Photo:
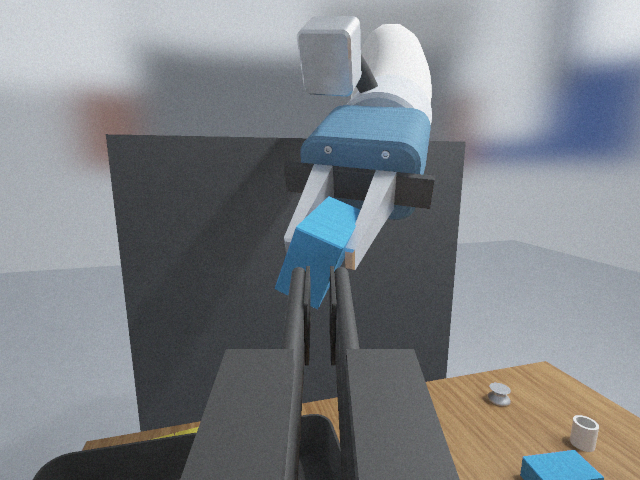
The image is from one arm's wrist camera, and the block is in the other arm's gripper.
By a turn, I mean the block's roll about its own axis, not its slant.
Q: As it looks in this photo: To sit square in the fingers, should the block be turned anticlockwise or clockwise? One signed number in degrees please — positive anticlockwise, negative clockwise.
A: 17

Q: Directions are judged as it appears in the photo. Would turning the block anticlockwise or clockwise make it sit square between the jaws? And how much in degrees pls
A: 17° anticlockwise

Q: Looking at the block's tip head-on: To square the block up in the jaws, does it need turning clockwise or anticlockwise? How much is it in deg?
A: 17° anticlockwise
